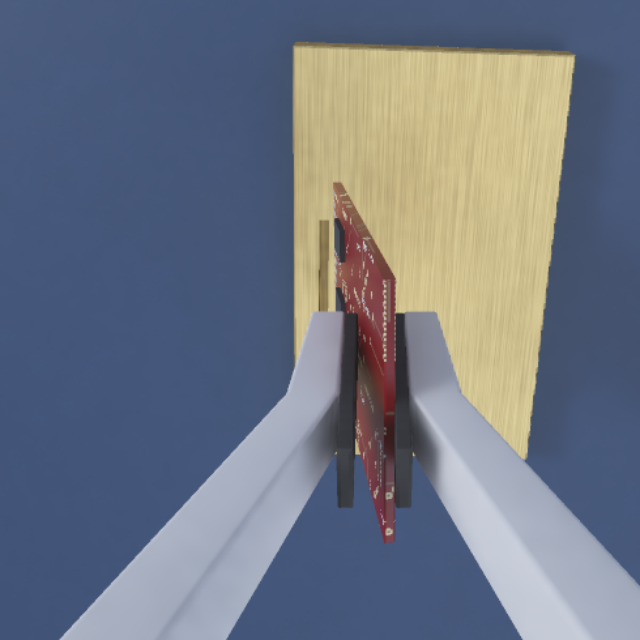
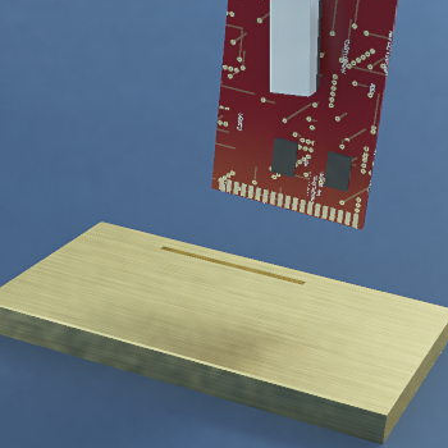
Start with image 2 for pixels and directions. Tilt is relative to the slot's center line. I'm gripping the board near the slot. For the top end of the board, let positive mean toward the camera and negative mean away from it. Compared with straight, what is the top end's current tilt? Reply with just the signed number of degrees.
9
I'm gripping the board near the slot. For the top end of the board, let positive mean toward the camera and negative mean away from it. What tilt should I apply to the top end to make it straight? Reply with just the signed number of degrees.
-9
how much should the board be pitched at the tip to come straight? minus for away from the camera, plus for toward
+9°
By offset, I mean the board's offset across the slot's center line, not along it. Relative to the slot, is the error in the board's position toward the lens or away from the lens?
Toward the lens
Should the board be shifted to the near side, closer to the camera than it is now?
No
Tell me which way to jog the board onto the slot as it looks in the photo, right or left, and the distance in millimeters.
Left, 12.7 millimeters
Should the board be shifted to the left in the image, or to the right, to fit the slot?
It should be shifted to the left.
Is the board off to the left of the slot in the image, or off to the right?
It's off to the right.
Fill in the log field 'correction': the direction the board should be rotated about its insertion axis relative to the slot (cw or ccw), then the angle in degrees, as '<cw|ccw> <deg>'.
cw 2
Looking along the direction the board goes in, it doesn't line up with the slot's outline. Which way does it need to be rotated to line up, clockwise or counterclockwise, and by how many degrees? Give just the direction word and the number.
clockwise 2
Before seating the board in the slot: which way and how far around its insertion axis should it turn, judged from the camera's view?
clockwise 2°
